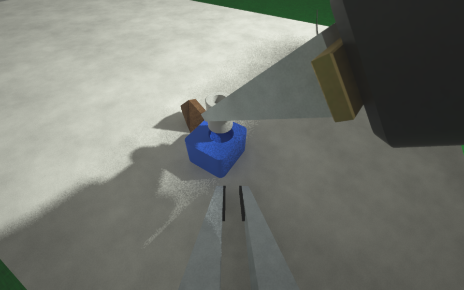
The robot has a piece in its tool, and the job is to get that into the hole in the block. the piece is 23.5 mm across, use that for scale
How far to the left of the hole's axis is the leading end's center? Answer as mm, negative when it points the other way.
0.3
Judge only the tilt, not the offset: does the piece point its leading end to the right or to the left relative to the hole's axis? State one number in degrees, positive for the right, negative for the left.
0
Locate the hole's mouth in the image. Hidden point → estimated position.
[220, 133]
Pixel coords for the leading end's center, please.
[220, 124]
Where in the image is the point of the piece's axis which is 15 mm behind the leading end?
[219, 112]
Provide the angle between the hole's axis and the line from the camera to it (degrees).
44°
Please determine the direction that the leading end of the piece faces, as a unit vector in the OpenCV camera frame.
[-0.01, 0.65, 0.76]
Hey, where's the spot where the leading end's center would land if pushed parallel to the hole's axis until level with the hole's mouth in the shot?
[220, 132]
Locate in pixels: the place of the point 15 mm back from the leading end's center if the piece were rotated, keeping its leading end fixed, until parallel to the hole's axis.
[219, 112]
